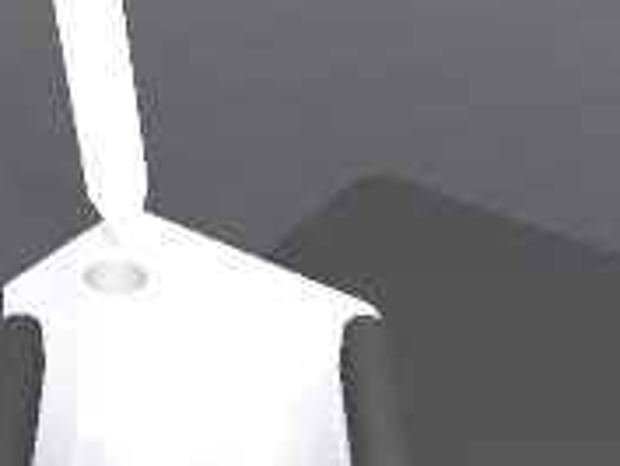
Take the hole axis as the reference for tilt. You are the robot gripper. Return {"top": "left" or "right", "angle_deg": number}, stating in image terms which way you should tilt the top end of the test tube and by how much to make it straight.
{"top": "right", "angle_deg": 9}

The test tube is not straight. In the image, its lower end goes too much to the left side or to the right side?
right

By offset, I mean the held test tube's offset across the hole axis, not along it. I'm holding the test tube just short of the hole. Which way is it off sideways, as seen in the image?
Right.

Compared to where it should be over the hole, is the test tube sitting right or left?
right
